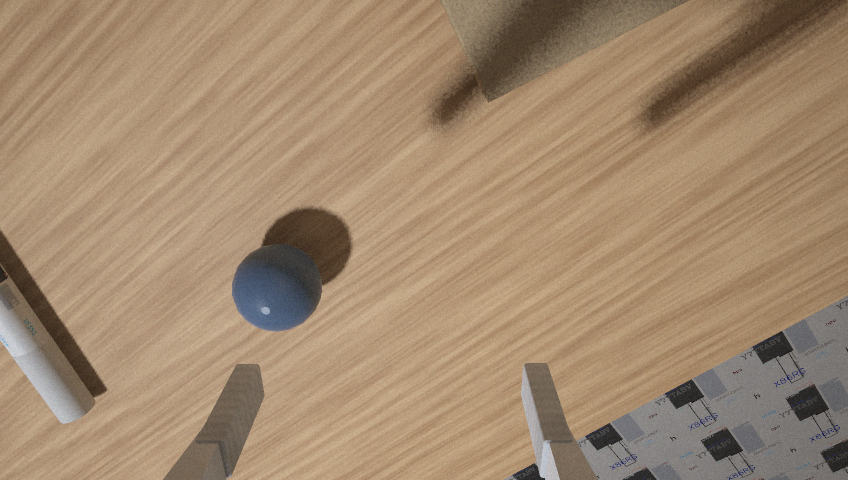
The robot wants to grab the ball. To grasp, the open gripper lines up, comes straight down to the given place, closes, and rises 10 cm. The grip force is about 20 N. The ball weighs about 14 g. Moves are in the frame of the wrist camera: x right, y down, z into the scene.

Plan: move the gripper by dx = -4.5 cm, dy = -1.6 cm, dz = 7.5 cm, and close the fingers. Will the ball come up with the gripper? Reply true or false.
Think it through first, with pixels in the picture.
Open fingertips: (207, 290) and (374, 289)
Their height above the table: 2.1 cm
Way in: clear.
The fingers overlap it by 1.5 cm from their tips.
Width at the pads: 3.4 cm
Once gripped, the pads press on it about 10° from head-on.
Weight: about 14 g
Center of mass: (278, 287), 0.1 cm horizontally from the middle of where it's gripped
The pads can hold that.
Answer: true

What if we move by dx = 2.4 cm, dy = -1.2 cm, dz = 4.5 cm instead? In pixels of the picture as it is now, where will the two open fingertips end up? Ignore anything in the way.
(370, 310) and (565, 310)

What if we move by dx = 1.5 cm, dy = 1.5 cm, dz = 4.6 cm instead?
(347, 387) and (541, 386)

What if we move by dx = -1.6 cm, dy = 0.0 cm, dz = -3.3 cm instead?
(131, 424) and (472, 423)

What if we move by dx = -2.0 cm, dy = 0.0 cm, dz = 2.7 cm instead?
(224, 357) and (440, 356)
